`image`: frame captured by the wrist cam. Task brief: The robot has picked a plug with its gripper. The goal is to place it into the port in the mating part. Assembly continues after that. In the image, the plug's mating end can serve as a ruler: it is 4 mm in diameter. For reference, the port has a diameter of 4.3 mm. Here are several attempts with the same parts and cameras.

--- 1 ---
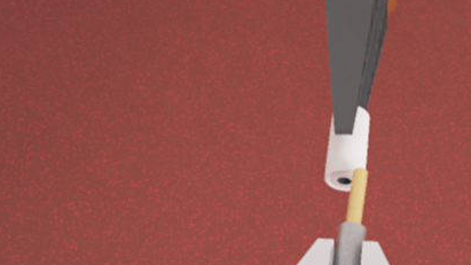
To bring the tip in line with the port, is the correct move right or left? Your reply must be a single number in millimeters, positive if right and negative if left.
-4
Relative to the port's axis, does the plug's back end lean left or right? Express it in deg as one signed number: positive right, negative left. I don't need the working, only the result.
-3

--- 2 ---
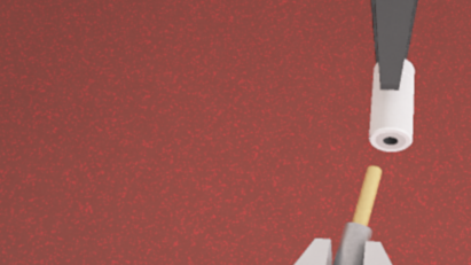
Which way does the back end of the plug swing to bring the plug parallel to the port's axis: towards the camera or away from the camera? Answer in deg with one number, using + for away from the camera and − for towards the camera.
0
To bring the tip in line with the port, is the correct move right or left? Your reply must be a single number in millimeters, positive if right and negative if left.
4
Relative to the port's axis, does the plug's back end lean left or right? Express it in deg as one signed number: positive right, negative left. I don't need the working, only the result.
-11

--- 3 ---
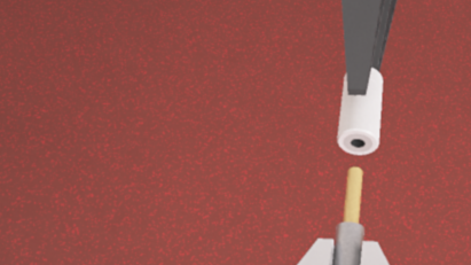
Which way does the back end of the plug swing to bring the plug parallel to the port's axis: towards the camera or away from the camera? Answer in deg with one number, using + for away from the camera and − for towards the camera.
0
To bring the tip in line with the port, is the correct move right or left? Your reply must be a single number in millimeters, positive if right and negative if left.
0
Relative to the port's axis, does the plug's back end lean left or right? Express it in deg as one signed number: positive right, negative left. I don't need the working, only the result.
0
